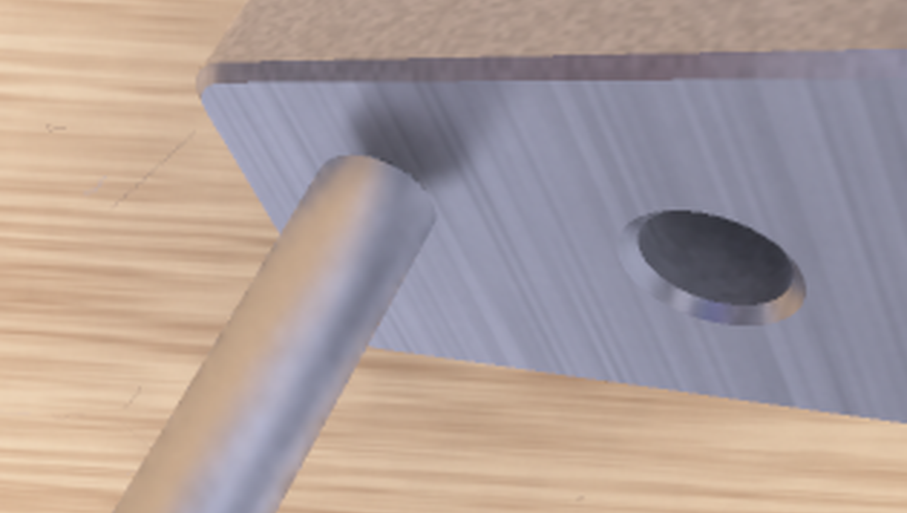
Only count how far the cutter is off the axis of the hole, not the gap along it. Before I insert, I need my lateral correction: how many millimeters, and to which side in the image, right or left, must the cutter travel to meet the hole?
21 mm, right
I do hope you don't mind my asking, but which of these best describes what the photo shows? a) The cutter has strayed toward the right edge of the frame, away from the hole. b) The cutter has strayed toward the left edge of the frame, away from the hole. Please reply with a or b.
b
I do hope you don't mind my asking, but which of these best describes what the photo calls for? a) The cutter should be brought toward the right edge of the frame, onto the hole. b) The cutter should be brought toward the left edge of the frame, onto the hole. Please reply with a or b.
a
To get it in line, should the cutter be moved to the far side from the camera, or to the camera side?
To the camera side, 4 mm.
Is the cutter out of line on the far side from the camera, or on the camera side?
On the far side from the camera, 4 mm.
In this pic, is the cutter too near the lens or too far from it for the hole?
Too far
